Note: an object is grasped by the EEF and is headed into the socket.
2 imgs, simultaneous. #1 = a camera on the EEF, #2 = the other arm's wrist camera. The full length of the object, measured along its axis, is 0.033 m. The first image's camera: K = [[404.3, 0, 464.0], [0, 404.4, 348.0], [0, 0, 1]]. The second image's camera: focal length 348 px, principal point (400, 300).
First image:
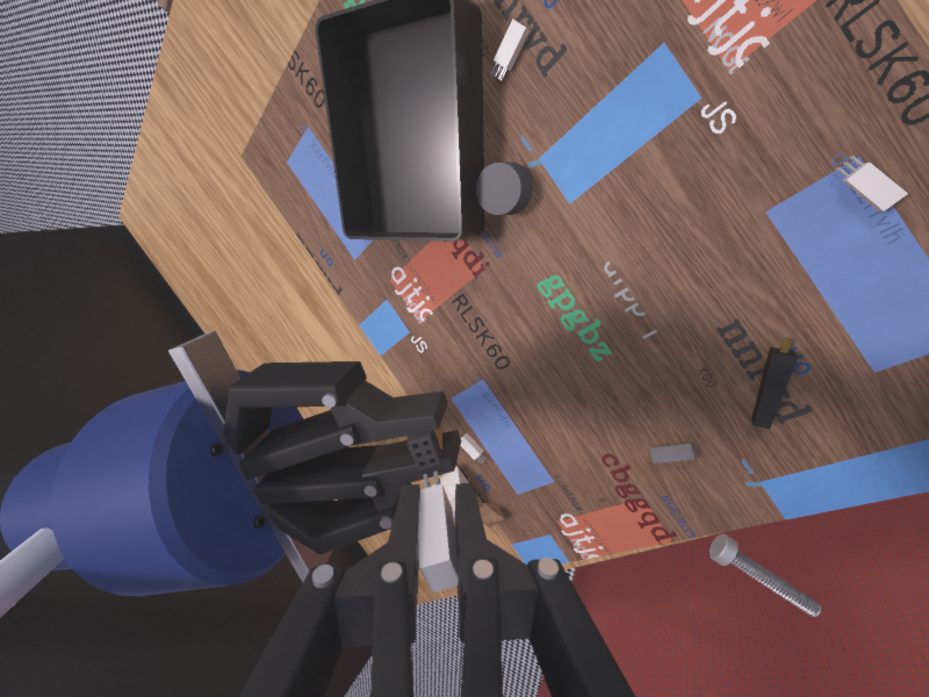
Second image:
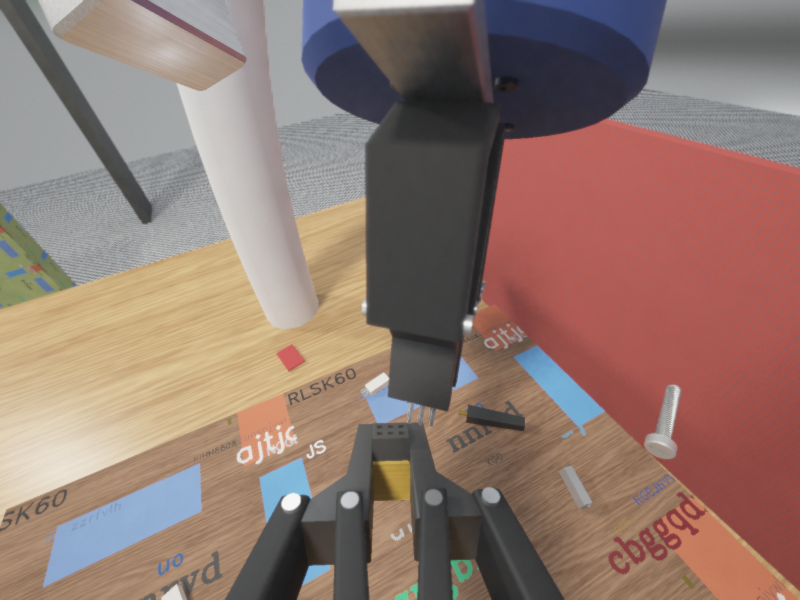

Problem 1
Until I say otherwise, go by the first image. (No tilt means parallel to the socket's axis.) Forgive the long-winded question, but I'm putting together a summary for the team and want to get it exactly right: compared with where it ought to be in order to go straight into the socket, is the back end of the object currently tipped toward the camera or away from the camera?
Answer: Away
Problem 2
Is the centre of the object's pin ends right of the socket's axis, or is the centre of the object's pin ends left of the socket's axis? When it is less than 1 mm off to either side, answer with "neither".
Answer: Right
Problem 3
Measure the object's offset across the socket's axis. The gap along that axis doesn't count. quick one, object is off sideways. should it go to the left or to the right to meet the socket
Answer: to the left
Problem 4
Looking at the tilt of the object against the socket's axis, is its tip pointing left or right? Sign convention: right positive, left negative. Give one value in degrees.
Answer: -6
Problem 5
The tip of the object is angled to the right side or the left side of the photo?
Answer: It is angled to the left side.
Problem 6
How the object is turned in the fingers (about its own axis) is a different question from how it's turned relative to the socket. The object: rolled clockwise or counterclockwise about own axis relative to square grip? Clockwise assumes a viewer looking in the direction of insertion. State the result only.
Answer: Counterclockwise
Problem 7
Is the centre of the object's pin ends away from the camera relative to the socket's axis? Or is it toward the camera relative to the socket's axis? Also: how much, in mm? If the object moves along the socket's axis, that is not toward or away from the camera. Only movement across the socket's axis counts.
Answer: Away, 8.5 mm
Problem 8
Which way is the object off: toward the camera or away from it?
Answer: Away from the camera, 8.5 mm.
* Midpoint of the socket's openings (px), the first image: (424, 454)
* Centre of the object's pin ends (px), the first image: (433, 481)
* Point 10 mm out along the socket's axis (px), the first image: (422, 472)
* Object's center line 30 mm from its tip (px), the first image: (439, 564)
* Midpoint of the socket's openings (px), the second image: (390, 429)
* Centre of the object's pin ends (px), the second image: (419, 421)
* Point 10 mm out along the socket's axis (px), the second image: (390, 401)
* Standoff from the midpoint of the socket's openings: 2.5 mm
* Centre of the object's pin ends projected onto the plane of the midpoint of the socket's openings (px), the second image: (419, 428)
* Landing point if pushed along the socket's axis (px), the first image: (433, 476)
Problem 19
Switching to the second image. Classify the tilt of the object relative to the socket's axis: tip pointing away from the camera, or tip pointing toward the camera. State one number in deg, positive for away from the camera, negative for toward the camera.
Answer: -3
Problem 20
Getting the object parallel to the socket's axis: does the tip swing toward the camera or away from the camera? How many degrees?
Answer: Away, 3 degrees
